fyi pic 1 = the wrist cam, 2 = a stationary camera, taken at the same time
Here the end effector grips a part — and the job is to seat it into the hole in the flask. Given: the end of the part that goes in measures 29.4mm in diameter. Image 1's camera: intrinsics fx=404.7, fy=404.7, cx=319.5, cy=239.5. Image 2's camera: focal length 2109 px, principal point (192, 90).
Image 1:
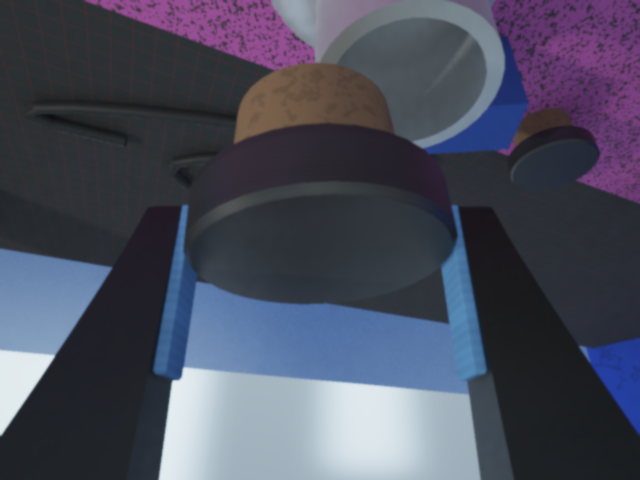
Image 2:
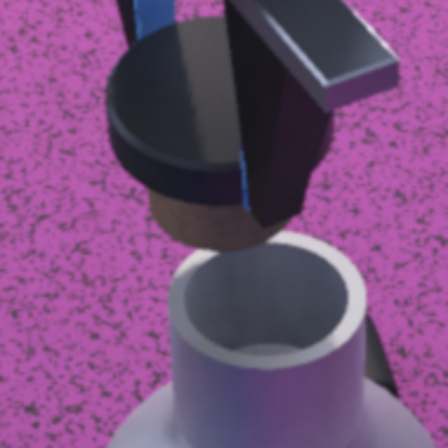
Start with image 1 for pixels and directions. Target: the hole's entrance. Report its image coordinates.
(405, 90)

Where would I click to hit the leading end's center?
(313, 125)

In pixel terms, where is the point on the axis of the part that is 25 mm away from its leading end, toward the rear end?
(320, 245)

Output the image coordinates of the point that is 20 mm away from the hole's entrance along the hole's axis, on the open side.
(415, 170)

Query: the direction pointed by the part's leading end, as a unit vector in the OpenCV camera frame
[-0.05, -0.89, 0.45]

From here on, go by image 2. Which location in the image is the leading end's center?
(223, 198)

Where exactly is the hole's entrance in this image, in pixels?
(266, 297)

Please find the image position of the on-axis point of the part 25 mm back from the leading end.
(220, 99)

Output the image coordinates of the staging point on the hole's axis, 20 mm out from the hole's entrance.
(264, 215)

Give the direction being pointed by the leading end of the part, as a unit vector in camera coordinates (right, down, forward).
[0.03, 0.74, 0.67]

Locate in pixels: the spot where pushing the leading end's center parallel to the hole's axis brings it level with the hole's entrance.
(224, 238)

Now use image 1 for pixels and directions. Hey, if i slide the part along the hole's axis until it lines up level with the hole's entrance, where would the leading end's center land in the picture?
(315, 87)

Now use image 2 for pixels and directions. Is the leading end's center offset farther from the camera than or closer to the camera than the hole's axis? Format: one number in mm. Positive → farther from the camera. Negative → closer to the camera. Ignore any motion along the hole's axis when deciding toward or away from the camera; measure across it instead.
16.5

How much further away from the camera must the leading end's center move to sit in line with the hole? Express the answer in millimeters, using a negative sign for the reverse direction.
-16.5

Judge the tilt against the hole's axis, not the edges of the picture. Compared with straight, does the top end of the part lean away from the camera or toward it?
toward

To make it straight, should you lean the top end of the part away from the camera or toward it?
away

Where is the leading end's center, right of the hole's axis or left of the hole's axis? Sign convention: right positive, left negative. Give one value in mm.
-7.4

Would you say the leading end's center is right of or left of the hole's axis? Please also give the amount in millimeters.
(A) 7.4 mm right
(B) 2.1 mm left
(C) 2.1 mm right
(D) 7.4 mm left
D

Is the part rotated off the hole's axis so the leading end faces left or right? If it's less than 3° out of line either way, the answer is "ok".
ok
